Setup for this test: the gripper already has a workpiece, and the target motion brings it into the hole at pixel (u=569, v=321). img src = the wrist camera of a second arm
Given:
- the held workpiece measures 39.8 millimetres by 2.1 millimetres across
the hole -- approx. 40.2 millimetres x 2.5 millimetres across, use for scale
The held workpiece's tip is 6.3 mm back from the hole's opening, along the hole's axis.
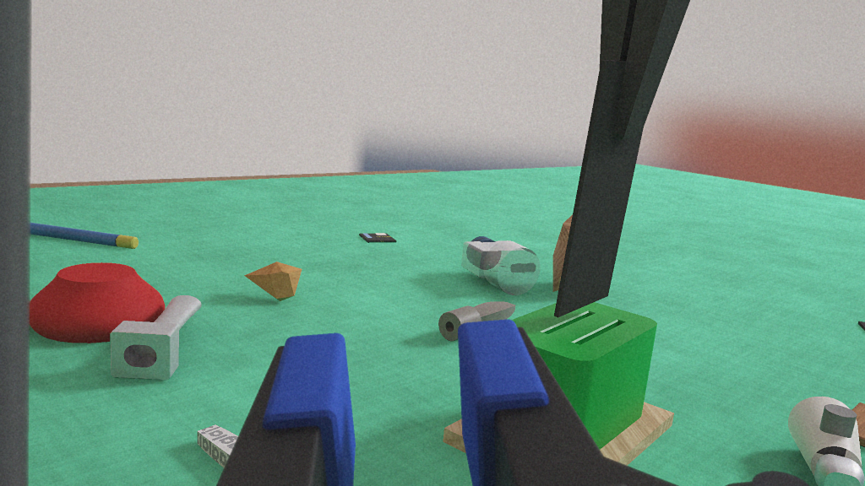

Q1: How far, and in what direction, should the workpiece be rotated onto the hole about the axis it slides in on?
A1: 3 degrees counterclockwise
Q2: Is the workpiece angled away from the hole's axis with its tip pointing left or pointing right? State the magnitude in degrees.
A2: Left, 3 degrees
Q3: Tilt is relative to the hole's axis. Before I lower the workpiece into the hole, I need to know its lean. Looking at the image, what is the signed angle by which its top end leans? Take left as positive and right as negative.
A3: -3°
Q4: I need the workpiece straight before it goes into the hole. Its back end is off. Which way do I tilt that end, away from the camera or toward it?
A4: Away from the camera.
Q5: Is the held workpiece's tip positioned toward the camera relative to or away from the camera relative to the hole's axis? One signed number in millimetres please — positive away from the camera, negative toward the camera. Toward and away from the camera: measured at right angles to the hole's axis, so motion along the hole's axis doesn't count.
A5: 4.5
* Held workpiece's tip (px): (582, 305)
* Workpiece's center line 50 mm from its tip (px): (605, 189)
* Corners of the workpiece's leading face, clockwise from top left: (553, 316), (603, 294), (608, 296), (558, 317)
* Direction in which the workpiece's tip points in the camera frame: [-0.11, 0.94, 0.31]
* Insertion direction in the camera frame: [-0.09, 0.97, 0.23]
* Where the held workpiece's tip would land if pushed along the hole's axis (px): (580, 320)
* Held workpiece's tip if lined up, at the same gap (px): (571, 307)
